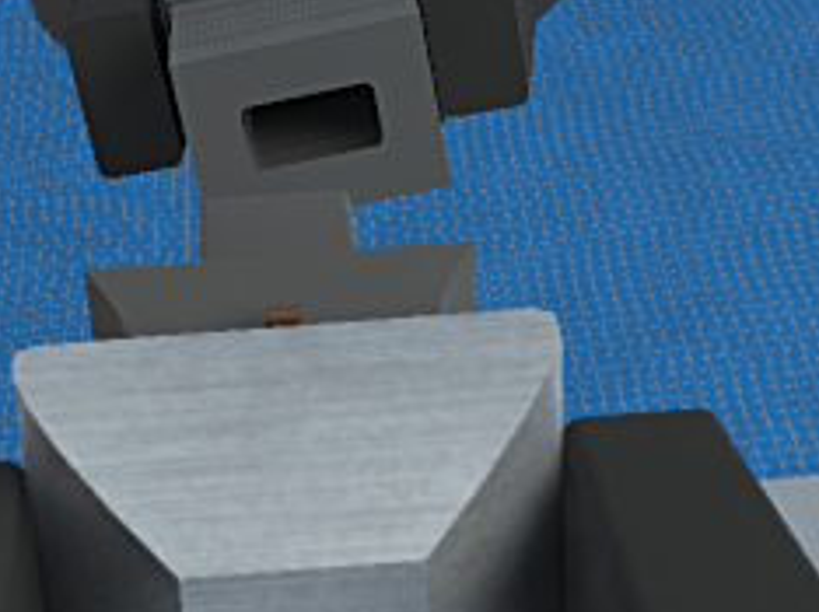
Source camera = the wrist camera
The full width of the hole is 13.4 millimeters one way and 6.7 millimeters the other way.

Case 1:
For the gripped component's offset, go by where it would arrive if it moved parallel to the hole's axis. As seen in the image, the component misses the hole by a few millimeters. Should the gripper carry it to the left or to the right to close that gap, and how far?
To the right, 4 mm

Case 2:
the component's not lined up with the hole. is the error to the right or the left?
to the left

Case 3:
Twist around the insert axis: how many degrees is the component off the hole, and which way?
8°, clockwise

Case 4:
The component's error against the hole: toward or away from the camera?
Toward

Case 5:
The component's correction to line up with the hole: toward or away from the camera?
Away
